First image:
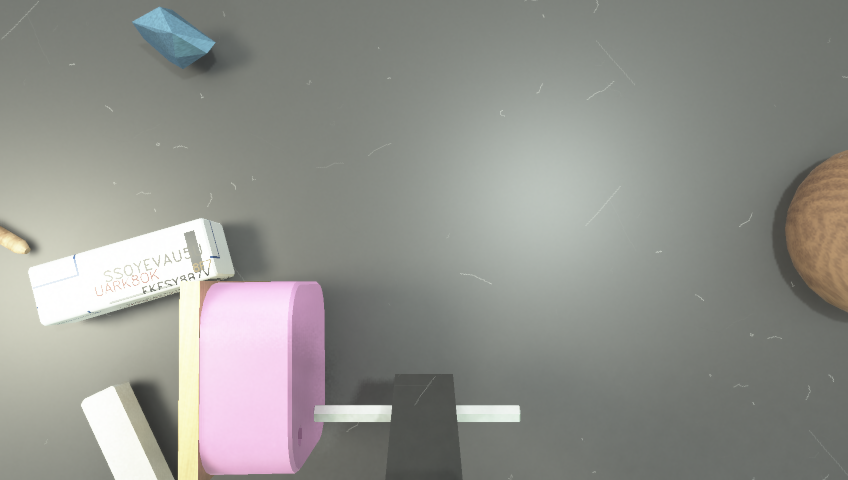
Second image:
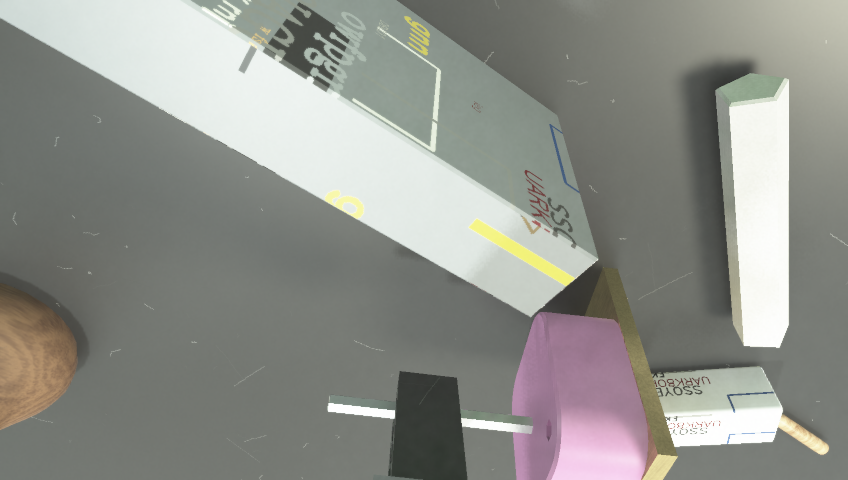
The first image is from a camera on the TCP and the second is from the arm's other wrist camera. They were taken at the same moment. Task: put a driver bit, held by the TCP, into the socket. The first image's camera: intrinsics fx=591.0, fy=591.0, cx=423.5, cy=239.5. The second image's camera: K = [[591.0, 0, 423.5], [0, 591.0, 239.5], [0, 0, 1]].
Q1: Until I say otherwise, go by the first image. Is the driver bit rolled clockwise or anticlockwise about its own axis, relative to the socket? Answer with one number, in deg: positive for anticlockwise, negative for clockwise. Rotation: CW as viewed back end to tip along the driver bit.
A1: 21

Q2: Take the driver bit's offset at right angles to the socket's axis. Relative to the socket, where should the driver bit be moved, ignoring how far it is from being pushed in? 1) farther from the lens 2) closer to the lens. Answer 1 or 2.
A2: 2

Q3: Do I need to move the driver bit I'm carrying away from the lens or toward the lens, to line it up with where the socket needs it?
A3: I need to move it toward the lens.

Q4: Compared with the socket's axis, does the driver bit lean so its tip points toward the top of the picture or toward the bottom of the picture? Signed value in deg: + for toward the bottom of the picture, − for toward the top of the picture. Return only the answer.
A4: -1
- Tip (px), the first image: (314, 413)
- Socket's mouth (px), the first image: (299, 435)
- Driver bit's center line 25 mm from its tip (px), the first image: (407, 413)
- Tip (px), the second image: (531, 425)
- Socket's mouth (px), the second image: (548, 430)
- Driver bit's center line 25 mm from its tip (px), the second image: (440, 415)
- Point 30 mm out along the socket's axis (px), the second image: (434, 418)
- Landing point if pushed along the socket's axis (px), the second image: (542, 426)
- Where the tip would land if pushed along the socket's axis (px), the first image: (303, 413)

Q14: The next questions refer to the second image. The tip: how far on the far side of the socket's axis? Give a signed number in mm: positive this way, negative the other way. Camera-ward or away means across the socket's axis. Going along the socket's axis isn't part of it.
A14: 6

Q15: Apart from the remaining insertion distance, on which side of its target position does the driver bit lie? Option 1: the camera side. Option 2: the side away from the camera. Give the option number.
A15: 2
